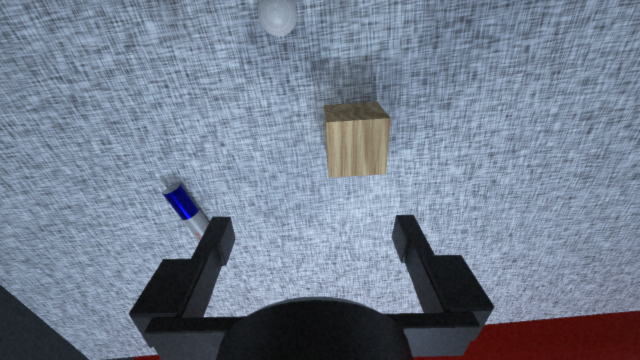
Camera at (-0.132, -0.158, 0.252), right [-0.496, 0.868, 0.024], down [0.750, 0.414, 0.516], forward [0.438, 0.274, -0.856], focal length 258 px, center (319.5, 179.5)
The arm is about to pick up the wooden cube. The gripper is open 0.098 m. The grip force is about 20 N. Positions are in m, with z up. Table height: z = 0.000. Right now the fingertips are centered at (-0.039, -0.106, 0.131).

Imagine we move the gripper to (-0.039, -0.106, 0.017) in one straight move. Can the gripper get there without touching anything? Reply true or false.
false

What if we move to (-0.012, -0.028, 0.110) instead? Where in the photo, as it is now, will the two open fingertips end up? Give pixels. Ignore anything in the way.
(322, 267) and (442, 265)

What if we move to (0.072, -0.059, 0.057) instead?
(257, 265) and (347, 263)

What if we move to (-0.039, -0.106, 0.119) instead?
(238, 215) and (388, 214)

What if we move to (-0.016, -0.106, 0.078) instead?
(240, 203) and (359, 202)

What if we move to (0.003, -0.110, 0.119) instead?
(211, 253) and (348, 251)

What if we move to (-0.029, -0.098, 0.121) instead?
(243, 232) and (389, 230)

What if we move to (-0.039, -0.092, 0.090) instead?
(264, 198) and (393, 197)

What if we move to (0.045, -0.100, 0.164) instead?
(184, 351) and (335, 348)
